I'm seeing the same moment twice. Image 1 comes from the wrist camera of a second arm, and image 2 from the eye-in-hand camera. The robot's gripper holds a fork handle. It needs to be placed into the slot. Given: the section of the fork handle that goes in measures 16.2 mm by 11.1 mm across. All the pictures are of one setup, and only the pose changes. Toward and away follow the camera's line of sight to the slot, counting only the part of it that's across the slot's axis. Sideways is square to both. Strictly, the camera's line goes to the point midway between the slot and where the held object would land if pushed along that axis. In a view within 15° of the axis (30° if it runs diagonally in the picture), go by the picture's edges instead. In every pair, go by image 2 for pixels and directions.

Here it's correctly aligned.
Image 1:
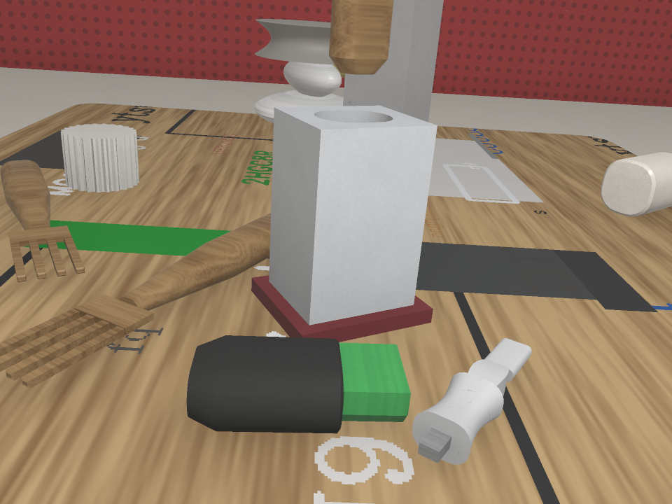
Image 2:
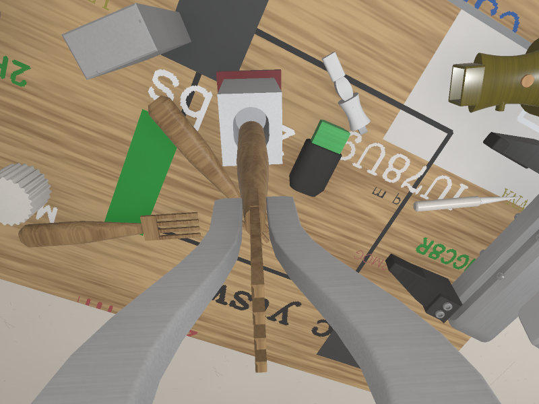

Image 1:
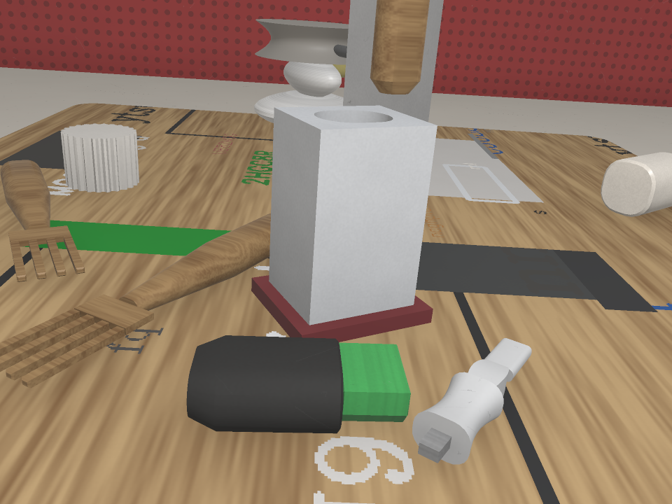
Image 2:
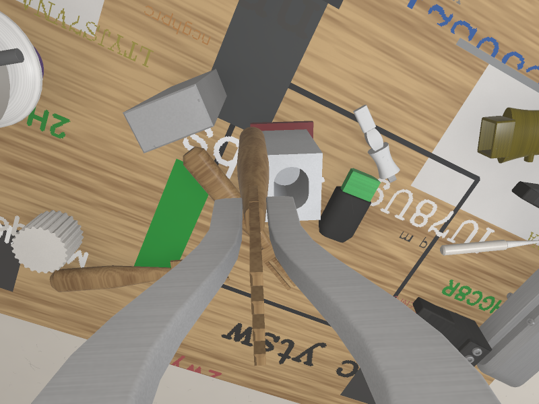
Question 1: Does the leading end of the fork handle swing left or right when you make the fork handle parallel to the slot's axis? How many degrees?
0 deg
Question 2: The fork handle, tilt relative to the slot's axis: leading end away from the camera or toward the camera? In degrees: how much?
0 deg
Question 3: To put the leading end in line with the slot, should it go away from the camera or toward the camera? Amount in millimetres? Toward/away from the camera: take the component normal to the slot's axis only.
away, 26.5 mm
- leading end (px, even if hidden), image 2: (252, 143)
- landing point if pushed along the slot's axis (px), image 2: (252, 141)

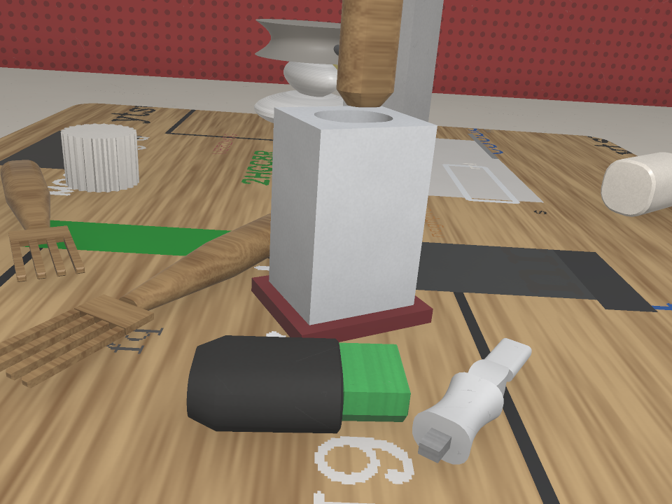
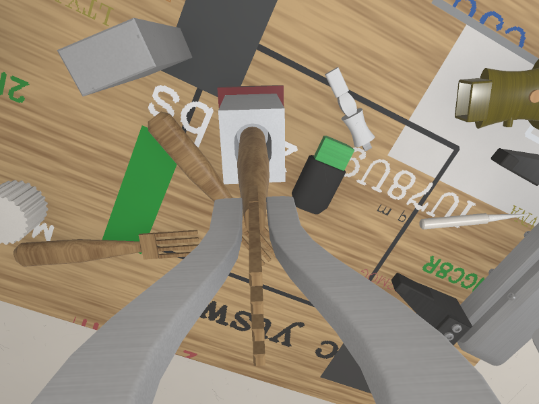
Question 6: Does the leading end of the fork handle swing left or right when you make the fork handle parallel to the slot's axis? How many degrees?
0 deg
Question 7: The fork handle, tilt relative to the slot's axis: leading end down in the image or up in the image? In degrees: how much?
0 deg
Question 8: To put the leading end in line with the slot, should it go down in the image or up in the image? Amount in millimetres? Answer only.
down, 2.9 mm
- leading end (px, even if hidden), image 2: (252, 142)
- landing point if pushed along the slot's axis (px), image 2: (252, 141)

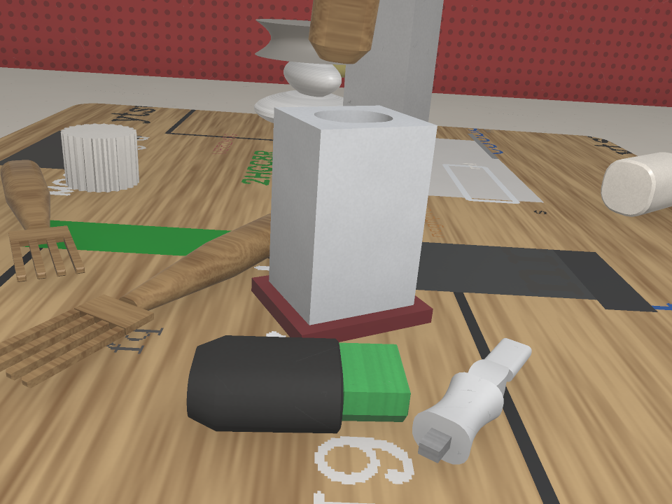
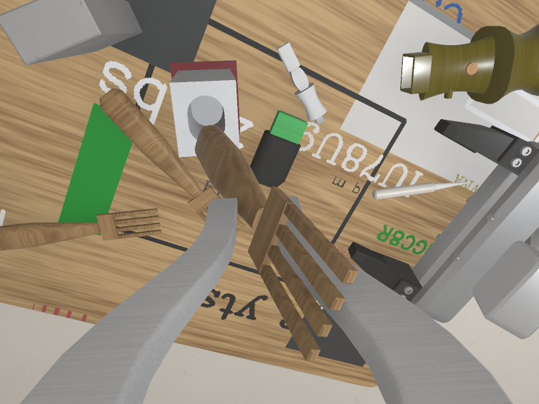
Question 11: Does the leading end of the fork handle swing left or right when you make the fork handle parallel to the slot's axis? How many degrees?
right, 10 deg
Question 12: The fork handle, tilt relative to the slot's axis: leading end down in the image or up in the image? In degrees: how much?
down, 1 deg
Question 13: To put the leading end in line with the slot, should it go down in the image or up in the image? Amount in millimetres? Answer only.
up, 6.2 mm
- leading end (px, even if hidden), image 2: (207, 141)
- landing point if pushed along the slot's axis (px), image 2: (207, 132)

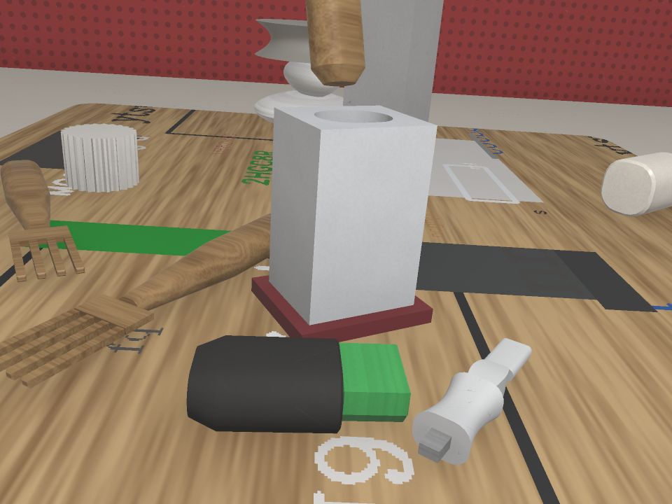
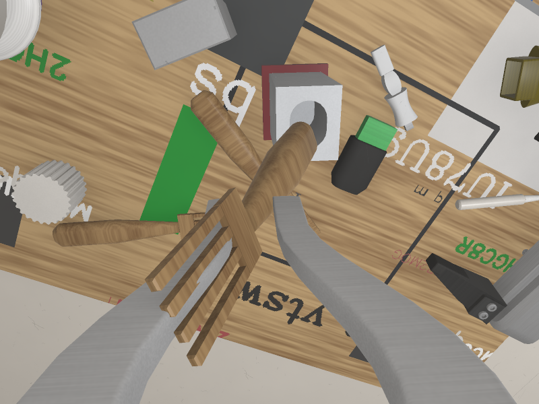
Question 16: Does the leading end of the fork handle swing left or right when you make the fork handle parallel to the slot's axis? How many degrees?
left, 16 deg
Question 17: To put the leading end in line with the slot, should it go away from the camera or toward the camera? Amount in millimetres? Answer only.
toward, 1.5 mm
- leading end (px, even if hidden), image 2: (304, 137)
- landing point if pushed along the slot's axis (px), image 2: (301, 132)

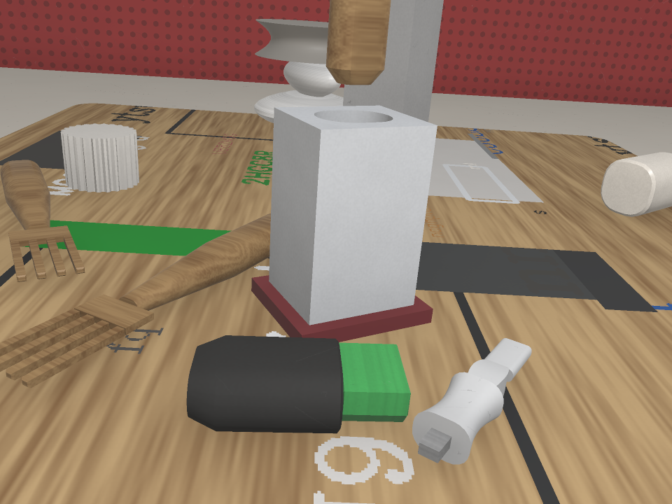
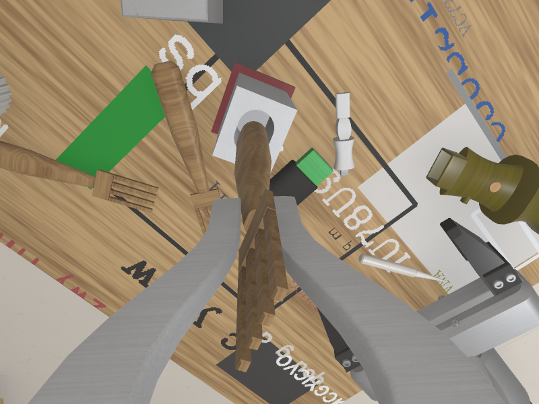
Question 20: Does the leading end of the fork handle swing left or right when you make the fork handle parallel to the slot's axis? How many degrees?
0 deg
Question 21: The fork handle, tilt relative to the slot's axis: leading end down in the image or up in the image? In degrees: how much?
0 deg
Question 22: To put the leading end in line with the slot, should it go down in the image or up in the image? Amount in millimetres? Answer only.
down, 0.6 mm
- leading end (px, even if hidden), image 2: (251, 136)
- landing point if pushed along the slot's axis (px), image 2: (251, 131)
